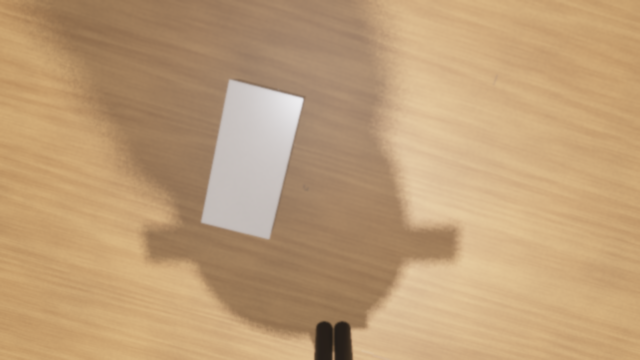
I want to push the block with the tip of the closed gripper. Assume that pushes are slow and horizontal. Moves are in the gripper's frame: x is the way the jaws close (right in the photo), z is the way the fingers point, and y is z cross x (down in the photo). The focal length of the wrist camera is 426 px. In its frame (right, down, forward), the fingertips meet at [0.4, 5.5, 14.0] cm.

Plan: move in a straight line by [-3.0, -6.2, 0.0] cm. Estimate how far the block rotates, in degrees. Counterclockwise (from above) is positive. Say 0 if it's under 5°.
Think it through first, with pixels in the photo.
The push goes from [333, 348] to [231, 165].
In the photo, it goes mostly up.
The center of mass is at [254, 158].
The push's line passes left of the center of mass.
Pushing up, left of the center of mass, turns it clockwise.
Answer: -51
